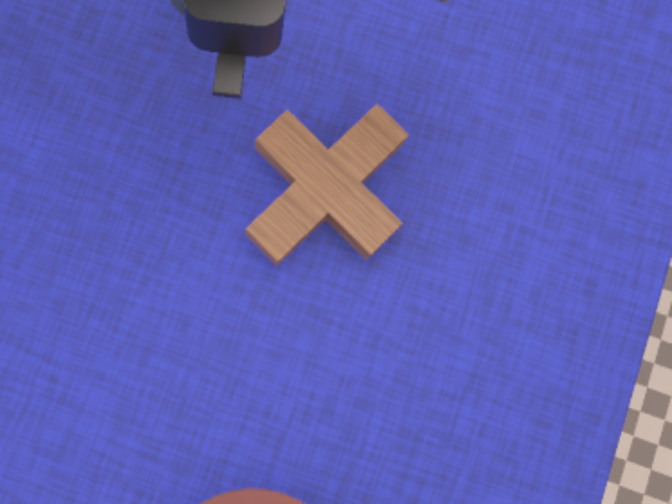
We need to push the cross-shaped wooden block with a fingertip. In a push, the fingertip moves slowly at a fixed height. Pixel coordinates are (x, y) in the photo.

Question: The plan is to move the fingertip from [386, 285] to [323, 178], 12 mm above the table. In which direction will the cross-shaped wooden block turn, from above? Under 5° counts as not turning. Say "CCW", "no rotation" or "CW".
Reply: no rotation
